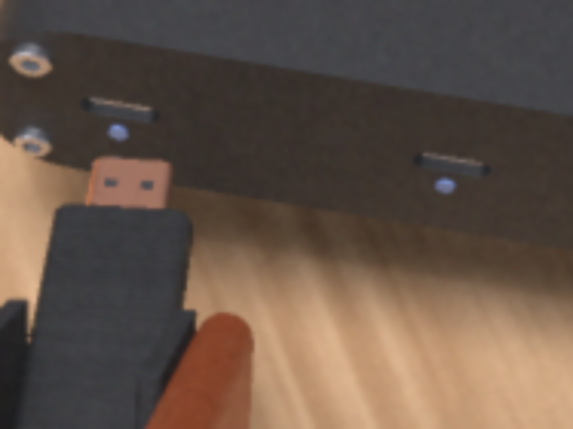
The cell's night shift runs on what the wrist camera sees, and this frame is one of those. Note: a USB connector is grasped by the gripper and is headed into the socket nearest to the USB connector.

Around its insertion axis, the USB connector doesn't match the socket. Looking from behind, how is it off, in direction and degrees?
Counter-clockwise by 7°
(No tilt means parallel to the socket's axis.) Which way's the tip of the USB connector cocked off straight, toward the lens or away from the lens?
Away
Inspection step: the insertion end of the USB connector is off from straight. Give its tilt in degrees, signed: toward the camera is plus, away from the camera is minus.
-6°
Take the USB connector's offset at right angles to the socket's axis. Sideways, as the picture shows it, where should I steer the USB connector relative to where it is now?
Further left
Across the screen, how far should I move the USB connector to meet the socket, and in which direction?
3 mm to the left
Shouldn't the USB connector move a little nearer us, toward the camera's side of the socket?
No
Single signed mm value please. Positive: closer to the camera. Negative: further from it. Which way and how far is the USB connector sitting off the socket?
6
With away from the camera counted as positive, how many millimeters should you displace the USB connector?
6 mm
